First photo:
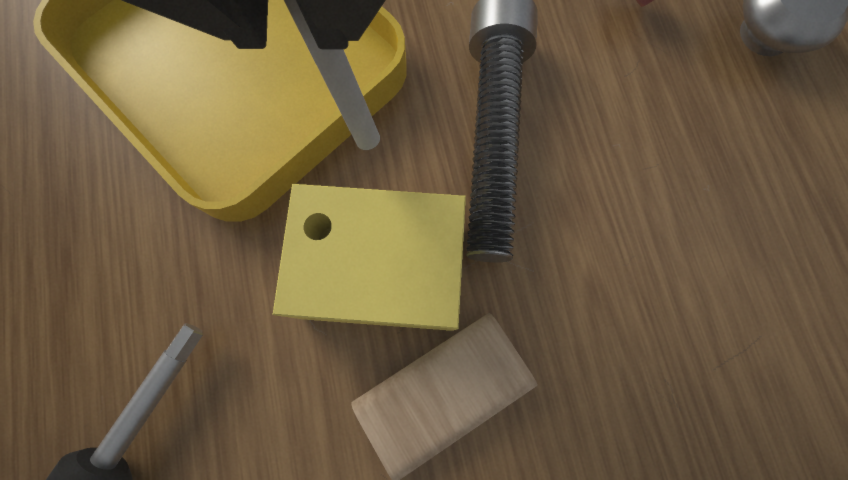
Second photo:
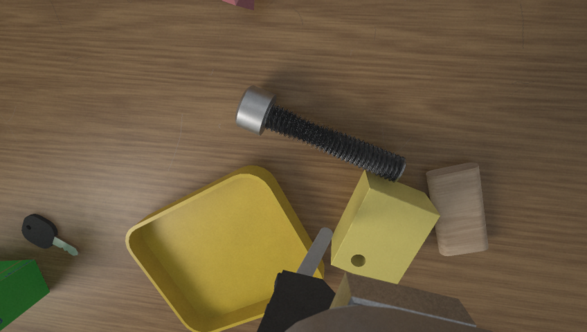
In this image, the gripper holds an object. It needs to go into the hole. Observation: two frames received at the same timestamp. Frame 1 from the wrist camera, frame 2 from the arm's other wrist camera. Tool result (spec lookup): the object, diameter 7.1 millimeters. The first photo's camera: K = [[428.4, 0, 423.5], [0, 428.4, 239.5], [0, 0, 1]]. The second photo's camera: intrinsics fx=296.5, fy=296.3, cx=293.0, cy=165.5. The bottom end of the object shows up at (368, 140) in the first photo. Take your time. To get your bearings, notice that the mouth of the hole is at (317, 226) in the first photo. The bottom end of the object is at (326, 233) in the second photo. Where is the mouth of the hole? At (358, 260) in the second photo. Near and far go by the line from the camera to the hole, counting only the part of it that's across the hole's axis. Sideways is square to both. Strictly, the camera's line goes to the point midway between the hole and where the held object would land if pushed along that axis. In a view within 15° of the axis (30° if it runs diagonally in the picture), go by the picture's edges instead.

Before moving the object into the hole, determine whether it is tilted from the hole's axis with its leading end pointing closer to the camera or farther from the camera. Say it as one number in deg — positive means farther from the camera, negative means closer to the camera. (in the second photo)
-5
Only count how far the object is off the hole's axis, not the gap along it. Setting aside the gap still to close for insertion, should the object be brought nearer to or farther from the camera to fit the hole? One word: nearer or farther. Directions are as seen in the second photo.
farther
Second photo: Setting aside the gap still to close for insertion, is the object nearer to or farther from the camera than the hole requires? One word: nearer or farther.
nearer
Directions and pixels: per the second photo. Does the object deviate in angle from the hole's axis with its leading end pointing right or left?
right
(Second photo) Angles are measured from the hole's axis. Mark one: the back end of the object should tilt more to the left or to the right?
right
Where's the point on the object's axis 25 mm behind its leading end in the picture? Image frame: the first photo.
(336, 72)
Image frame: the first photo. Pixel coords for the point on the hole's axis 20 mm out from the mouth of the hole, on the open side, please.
(297, 206)
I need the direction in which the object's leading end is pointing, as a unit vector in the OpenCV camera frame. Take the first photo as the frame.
[0.18, 0.44, 0.88]
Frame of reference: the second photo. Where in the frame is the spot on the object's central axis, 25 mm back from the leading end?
(309, 264)
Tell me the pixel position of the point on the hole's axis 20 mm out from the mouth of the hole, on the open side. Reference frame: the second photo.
(360, 284)
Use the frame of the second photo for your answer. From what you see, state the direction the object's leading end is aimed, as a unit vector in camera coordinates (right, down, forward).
[0.40, -0.39, 0.83]
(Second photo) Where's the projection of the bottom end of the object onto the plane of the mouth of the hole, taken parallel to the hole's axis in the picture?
(327, 225)
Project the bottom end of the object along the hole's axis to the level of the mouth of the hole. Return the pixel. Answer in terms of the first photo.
(371, 152)
